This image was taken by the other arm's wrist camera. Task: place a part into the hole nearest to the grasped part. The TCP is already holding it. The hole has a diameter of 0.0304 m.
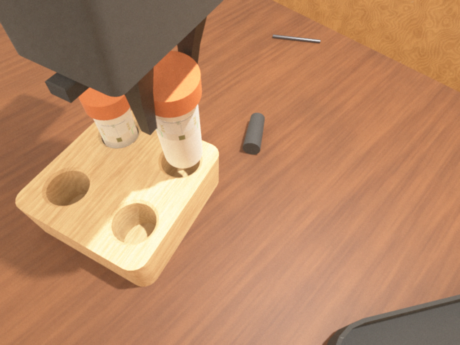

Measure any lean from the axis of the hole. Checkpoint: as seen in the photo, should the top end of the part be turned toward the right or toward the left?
right

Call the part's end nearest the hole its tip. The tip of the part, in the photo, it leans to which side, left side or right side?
right

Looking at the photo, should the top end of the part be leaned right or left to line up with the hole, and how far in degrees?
Right, 1.9°

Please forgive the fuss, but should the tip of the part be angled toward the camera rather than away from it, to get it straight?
Yes

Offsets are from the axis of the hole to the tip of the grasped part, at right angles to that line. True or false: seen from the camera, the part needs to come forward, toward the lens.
False

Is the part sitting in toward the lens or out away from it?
in

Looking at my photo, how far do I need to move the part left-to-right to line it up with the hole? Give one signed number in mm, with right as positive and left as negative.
-3 mm

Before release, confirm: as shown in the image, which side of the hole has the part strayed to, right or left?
Right
